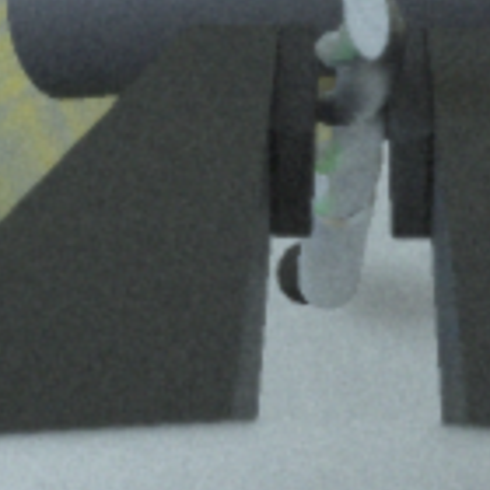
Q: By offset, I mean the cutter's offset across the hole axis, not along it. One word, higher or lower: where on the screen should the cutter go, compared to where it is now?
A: higher
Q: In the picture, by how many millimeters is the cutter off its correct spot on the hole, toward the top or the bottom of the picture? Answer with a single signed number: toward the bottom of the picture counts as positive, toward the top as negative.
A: +1.6 mm
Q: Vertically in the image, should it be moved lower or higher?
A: Higher
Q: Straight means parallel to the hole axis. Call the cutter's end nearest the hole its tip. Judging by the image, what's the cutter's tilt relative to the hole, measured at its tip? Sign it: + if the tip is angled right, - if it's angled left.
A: -2°
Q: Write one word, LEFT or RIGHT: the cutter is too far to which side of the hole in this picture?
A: RIGHT
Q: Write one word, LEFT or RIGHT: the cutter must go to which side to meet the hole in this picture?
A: LEFT
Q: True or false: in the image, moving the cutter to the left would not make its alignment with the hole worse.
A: True
